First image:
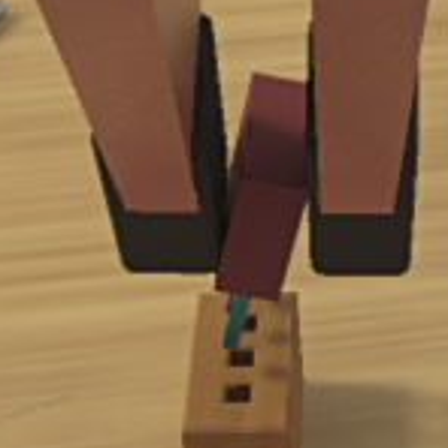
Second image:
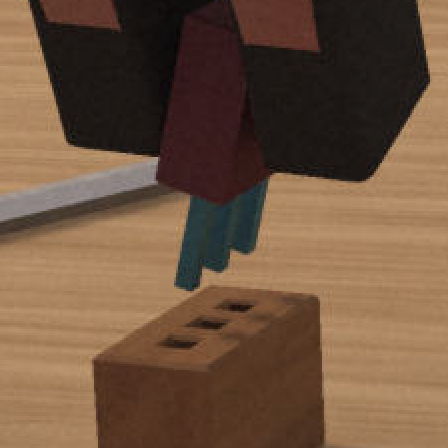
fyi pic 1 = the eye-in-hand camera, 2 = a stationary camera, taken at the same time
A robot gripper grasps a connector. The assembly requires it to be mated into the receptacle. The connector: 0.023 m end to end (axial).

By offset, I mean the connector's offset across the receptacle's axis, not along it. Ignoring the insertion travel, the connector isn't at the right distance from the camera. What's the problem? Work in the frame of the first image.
It's too far from the camera.
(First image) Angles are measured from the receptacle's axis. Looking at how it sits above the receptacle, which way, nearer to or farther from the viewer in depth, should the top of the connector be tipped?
Away from the viewer
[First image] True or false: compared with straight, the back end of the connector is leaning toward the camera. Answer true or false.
true
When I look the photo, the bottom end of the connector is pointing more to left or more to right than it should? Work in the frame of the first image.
left
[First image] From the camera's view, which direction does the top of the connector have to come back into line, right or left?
Left
